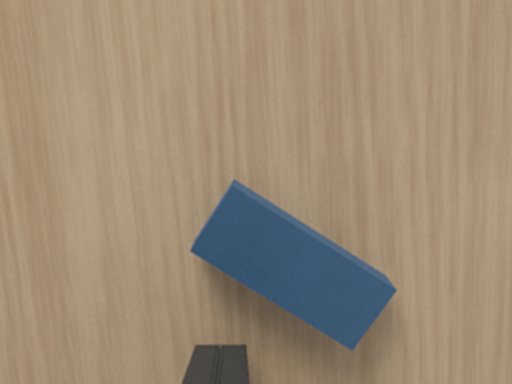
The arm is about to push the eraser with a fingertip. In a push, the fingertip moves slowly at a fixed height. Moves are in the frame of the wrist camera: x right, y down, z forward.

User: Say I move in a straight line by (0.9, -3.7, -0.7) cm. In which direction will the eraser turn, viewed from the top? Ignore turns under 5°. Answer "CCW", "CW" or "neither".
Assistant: CW

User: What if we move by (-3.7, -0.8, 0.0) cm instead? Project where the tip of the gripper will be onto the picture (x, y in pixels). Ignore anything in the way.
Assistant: (92, 336)

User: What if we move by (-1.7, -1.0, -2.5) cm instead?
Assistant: (142, 363)
